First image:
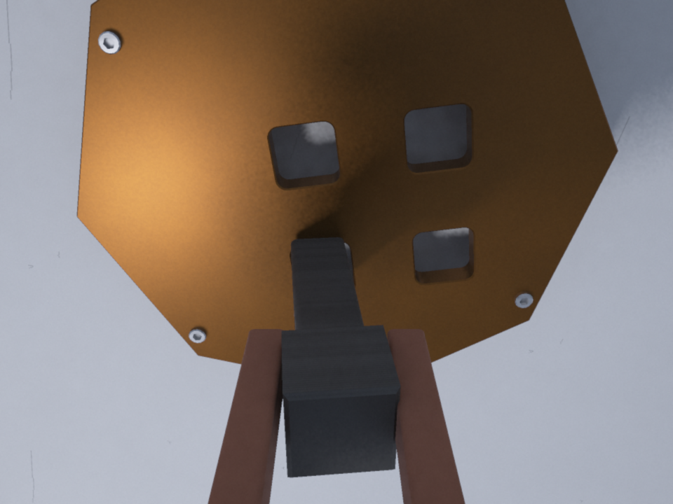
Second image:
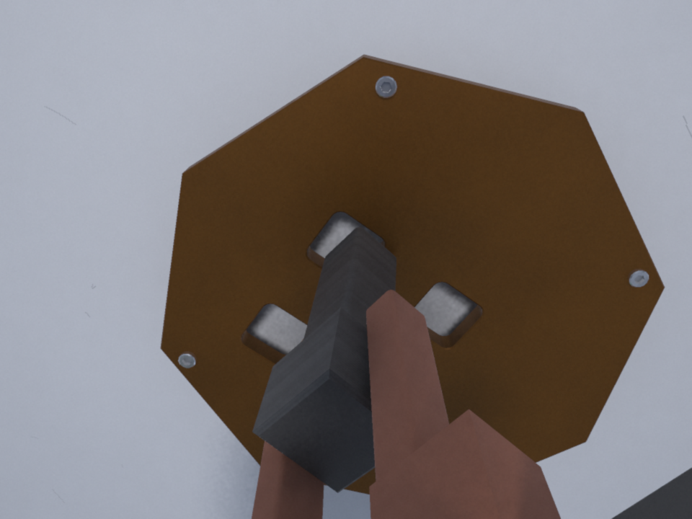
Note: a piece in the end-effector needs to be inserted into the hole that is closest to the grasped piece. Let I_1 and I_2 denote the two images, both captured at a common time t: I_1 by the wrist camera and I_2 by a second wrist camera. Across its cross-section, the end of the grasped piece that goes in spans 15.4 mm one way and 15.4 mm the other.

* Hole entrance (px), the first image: (323, 270)
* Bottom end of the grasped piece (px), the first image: (317, 261)
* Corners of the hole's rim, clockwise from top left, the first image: (289, 248), (348, 241), (355, 292), (298, 298)
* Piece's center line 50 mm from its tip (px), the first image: (333, 372)
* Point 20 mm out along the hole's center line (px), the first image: (322, 308)
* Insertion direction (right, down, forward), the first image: [-0.01, -0.48, 0.88]
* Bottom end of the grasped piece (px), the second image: (360, 259)
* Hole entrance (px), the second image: (345, 249)
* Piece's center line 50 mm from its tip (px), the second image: (343, 372)
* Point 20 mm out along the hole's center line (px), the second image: (342, 280)
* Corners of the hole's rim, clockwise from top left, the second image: (338, 208), (388, 243), (352, 288), (302, 255)
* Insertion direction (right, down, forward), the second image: [0.04, -0.41, 0.91]
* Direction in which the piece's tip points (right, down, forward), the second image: [0.09, -0.47, 0.88]
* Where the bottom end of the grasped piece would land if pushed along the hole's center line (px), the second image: (360, 256)
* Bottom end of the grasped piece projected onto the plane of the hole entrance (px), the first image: (318, 257)
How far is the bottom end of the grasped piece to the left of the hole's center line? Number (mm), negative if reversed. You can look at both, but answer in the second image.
-4.4
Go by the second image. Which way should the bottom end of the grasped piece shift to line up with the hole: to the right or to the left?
Left
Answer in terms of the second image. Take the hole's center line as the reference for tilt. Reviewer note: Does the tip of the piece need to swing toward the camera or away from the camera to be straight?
The tip needs to swing 4.5° away from the camera.
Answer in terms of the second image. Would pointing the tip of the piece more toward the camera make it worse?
Yes
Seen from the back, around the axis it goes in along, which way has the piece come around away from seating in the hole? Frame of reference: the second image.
Clockwise
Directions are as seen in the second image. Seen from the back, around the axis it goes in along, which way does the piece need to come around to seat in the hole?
Counterclockwise
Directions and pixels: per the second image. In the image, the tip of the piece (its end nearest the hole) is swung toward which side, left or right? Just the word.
right
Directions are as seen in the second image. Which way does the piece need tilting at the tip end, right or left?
Left
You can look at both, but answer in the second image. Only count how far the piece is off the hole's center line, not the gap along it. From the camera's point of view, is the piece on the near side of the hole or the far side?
The far side.
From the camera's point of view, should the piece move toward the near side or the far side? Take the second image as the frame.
Toward the near side.
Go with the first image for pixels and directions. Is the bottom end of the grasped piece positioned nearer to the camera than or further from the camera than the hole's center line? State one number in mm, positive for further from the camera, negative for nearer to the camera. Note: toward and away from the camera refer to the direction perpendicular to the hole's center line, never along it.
-4.4
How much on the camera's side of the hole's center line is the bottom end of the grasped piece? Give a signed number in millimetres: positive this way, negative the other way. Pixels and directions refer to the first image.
4.4
